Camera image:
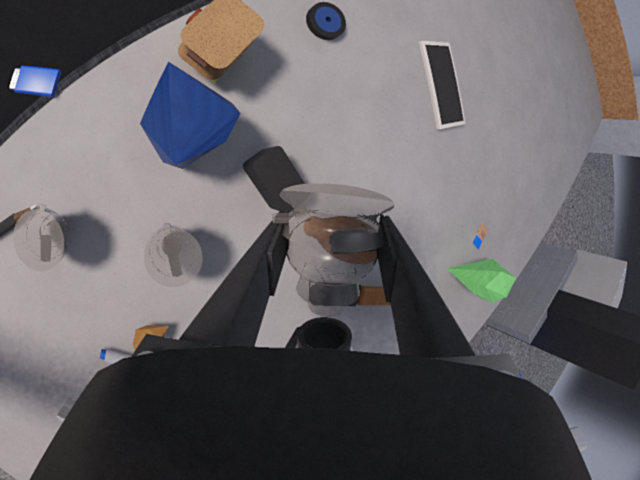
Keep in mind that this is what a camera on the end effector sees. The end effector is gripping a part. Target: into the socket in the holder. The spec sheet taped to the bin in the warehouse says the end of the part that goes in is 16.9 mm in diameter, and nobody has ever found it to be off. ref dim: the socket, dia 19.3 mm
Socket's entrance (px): (324, 334)
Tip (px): (326, 306)
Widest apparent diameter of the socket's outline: 42 px
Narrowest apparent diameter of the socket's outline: 28 px
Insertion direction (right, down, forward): [-0.03, 0.91, 0.42]
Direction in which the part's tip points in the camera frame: [-0.08, 0.93, 0.36]
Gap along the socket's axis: 11.5 mm
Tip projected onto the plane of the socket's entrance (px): (325, 325)

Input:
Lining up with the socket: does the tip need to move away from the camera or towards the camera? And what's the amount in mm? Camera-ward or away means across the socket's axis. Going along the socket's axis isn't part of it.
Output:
Towards, 6.5 mm

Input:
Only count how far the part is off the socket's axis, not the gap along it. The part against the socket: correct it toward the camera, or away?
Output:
toward the camera

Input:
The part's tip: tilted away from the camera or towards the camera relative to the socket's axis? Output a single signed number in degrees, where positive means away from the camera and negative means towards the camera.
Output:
-4

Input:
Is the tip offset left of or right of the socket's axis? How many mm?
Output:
0.0 mm
